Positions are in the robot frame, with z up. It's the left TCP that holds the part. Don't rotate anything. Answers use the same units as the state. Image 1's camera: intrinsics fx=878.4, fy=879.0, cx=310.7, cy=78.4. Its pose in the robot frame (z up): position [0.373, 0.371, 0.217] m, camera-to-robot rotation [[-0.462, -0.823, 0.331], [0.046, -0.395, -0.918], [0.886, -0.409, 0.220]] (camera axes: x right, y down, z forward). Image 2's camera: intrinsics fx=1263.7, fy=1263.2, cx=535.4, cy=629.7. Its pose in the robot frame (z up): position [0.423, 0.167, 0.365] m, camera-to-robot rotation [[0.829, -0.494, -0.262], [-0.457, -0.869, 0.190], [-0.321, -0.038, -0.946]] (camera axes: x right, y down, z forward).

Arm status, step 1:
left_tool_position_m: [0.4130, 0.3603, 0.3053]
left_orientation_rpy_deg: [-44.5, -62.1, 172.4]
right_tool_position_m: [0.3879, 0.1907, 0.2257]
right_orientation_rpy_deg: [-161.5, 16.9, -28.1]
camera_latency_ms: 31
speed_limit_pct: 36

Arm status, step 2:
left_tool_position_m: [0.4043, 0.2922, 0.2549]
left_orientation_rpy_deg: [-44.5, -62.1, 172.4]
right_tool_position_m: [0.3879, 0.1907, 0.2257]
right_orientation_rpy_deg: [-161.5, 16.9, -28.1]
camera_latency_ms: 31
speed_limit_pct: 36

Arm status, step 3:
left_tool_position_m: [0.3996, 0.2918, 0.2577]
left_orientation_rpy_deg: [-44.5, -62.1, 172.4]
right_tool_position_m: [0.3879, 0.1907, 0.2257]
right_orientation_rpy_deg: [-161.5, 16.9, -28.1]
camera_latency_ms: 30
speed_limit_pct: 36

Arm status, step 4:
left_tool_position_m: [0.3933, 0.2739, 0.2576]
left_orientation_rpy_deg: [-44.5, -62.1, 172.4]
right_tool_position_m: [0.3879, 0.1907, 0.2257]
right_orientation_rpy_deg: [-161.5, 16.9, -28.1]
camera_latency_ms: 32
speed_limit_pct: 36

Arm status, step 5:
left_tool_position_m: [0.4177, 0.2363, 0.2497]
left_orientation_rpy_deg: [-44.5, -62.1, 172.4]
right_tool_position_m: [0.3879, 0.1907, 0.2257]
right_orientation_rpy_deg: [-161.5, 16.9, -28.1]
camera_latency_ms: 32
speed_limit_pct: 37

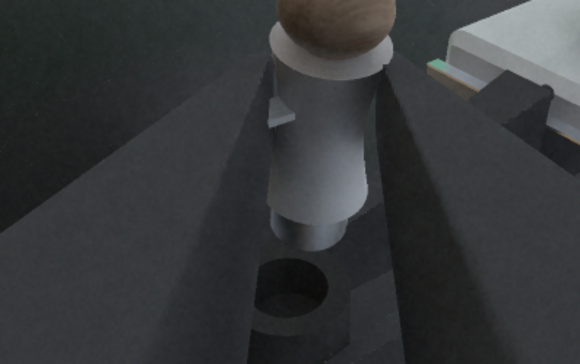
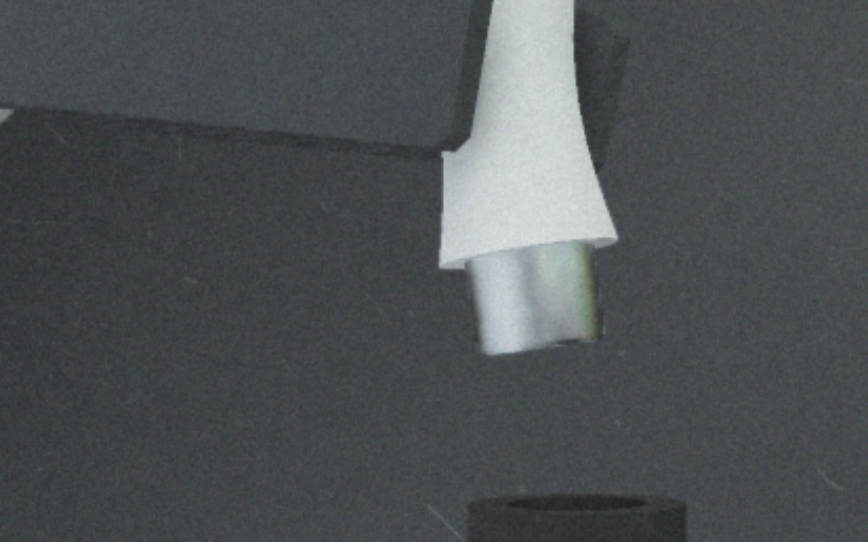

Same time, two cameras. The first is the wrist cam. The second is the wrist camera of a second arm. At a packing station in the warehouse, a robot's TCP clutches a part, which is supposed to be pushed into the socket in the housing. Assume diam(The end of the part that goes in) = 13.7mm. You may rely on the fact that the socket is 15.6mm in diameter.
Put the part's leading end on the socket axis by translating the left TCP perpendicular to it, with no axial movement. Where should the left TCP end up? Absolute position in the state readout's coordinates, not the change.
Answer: [0.4204, 0.2354, 0.2466]

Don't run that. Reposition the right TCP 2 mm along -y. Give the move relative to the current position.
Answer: [0.0000, -0.0020, 0.0000]

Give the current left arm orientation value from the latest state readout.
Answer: [-44.5, -62.1, 172.4]

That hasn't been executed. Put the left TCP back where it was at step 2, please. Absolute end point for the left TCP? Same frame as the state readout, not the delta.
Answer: [0.4043, 0.2922, 0.2549]
